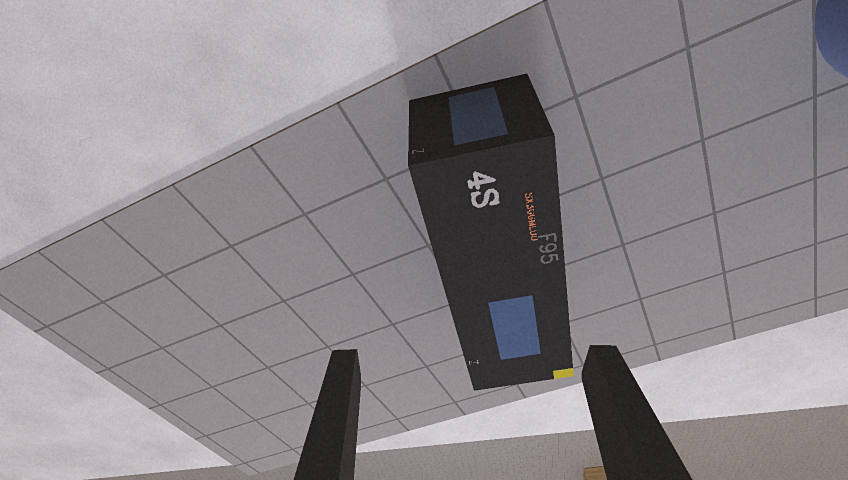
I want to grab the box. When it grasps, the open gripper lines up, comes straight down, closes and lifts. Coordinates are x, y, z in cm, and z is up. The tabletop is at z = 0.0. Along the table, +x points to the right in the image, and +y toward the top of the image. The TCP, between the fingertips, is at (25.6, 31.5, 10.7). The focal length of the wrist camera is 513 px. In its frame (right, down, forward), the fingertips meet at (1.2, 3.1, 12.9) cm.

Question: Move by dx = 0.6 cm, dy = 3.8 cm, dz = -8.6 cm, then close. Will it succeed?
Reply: No.

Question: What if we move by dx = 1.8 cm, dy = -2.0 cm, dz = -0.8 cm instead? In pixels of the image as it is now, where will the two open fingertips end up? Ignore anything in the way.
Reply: (428, 383) and (626, 380)

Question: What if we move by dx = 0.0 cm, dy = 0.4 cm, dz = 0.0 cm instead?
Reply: (357, 352) and (588, 348)
